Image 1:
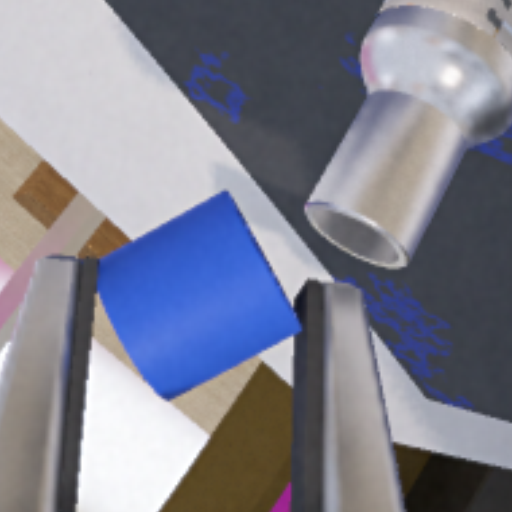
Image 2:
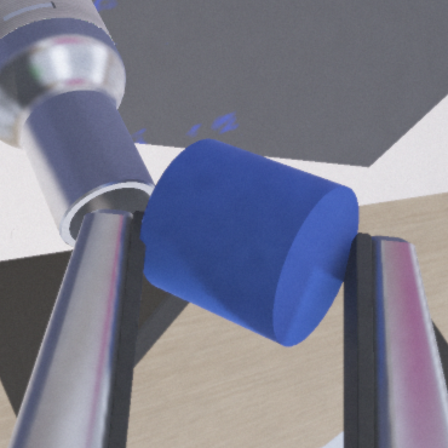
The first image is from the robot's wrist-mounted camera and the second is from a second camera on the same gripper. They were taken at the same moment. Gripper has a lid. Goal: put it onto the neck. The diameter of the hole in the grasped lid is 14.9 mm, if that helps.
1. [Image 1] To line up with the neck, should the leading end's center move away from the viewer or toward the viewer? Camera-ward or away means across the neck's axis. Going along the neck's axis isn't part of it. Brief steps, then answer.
Image 1: leading end at (265, 258), neck at (355, 237)
Image 2: leading end at (187, 213), neck at (111, 217)
Let g be the gap along the axis, d the offset away from image 1's camera, and s the offset to the right in image 1
s ≈ -8.2 mm
In image 1 it looks 7.6 mm out along the axis: 0.95 g + 0.32 d + 0.01 s = 7.6
In image 2 it looks 3.6 mm out along the axis: 0.83 g - 0.55 d - 0.08 s = 3.6
Solving: g = 6.6 mm, d = 4.5 mm
Final answer: Toward
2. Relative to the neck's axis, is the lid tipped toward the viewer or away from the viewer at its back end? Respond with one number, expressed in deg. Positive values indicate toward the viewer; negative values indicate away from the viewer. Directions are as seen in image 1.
-14
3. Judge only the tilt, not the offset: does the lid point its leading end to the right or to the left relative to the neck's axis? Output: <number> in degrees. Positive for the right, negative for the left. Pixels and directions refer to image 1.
+32
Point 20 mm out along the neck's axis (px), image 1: (273, 382)
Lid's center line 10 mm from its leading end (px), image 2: (254, 241)
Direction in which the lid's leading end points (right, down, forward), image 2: [-0.82, -0.33, 0.47]
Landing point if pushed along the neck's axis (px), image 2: (167, 175)
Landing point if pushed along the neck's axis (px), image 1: (291, 214)
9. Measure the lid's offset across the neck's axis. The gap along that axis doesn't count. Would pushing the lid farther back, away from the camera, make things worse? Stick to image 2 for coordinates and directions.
No
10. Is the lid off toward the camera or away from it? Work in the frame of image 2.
toward
